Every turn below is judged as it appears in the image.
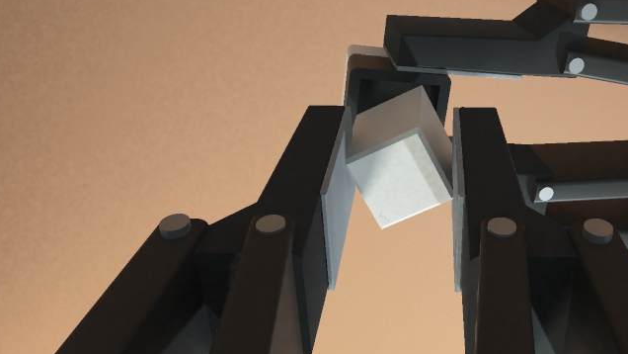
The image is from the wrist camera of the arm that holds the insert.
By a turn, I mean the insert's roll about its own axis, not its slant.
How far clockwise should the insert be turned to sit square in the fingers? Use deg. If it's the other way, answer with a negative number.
26
